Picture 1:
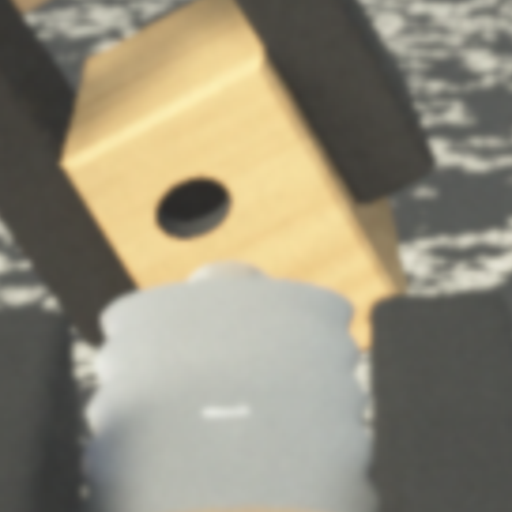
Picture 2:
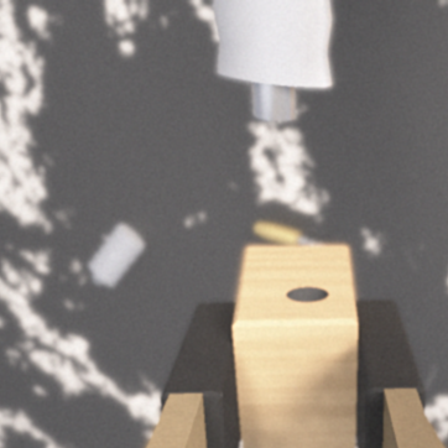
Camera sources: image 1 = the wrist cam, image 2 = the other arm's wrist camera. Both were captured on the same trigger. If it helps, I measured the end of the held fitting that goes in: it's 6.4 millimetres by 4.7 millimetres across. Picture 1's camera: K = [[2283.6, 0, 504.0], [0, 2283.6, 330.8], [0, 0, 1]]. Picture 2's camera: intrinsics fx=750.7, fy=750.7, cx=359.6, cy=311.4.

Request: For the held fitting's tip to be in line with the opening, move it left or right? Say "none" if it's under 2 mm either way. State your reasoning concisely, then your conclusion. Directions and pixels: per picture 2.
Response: Tip at [274, 116], opening at [307, 294]
Gap along the axis ≈ 28.7 mm
Pushed straight in, it lands at [281, 298]
Its miss has a component of 25.9 px left
Scale that way ≈ 6.36 px/mm
Offset = 25.9 / 6.36 = 4.1 mm
So: Right
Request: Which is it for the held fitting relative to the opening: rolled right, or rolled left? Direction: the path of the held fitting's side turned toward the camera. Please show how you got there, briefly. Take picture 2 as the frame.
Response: Across its tip, its midline runs from [254, 114] to [294, 119]
Matched to the opening, that would run from [251, 116] to [297, 116]
So it's rolled about 27° left
So: Left
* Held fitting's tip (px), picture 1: [229, 290]
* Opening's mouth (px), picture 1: [193, 208]
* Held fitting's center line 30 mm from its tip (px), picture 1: [229, 463]
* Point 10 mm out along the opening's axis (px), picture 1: [191, 246]
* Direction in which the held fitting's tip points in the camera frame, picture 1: [-0.11, -0.36, 0.93]
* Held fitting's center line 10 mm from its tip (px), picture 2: [271, 40]
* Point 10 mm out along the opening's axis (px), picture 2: [306, 236]
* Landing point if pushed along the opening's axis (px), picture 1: [229, 173]
